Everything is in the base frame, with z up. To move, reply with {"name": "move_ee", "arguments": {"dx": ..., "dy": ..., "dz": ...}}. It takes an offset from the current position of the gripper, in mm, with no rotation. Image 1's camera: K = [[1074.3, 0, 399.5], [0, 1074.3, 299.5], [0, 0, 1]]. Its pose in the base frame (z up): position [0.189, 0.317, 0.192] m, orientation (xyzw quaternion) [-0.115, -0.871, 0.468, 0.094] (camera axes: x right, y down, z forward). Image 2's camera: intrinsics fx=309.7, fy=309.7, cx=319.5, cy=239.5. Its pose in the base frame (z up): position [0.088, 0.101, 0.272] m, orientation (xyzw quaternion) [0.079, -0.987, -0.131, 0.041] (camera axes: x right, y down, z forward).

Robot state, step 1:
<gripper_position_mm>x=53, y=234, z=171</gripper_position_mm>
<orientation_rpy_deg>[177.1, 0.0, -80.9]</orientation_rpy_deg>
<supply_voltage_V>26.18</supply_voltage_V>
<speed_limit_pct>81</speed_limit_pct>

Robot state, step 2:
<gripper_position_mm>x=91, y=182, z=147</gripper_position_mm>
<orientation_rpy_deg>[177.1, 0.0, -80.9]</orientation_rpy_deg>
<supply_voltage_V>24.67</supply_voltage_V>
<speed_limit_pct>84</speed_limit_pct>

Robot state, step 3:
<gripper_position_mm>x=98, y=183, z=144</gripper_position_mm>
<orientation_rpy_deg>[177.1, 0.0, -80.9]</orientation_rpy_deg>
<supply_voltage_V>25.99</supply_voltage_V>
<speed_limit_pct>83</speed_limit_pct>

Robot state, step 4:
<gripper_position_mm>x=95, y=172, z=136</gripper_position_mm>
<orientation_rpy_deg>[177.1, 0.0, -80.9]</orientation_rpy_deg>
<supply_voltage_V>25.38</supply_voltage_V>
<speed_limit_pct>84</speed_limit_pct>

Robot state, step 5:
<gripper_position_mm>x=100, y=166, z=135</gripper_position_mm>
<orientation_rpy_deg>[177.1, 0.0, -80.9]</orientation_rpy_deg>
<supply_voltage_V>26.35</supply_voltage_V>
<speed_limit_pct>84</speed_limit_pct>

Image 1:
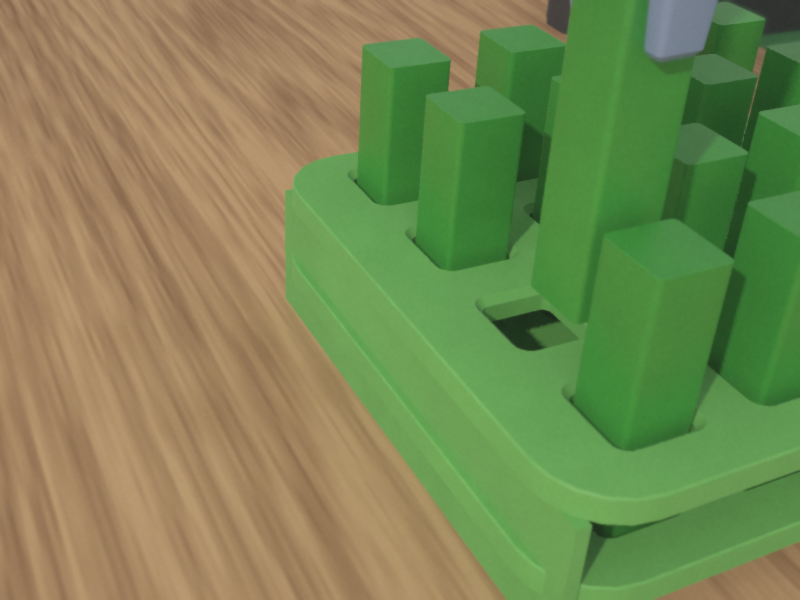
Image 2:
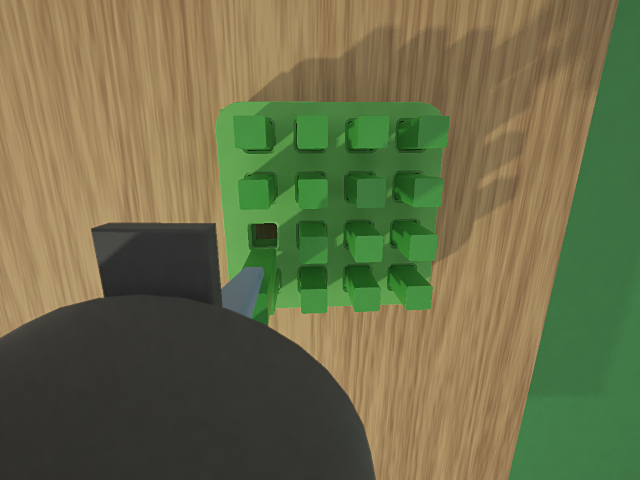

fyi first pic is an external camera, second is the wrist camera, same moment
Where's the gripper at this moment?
x=100, y=166, z=135

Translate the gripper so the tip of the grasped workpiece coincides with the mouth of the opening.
{"name": "move_ee", "arguments": {"dx": 3, "dy": -12, "dz": -12}}

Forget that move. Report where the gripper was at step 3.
x=98, y=183, z=144
